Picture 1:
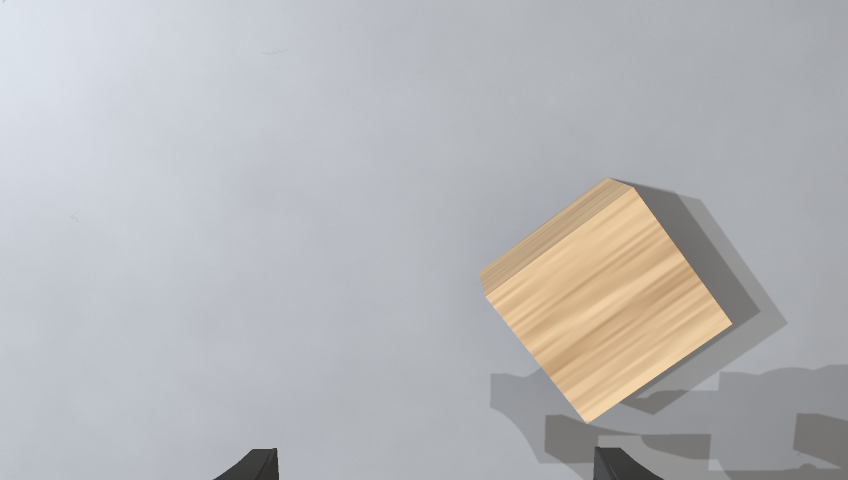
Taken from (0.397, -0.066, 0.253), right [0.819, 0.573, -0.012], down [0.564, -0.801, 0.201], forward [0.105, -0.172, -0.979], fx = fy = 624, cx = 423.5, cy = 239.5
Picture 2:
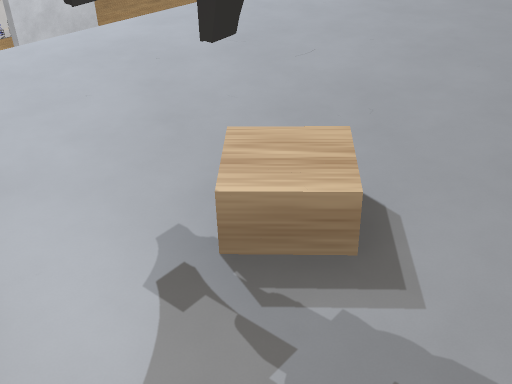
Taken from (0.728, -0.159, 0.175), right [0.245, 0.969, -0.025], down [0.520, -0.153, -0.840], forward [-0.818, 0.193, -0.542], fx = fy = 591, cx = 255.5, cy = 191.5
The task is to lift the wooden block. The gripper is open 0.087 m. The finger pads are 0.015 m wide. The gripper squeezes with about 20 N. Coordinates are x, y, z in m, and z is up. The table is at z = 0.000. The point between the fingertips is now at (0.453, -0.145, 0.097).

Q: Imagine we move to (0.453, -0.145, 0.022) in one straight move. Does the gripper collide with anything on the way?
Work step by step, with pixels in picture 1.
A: Path of the gripper's tip: (435, 471) to (434, 364)
Height above the table: 0.097 m to 0.022 m
After 0.062 m, a finger hits the wooden block at (551, 379).
Answer: Yes.

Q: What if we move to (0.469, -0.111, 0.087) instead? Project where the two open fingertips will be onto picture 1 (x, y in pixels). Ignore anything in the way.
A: (395, 393) and (701, 391)

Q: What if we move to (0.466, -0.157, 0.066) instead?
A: (314, 466) and (578, 465)

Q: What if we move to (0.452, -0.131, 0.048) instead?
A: (328, 362) and (576, 360)

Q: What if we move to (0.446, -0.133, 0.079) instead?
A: (294, 397) and (584, 395)
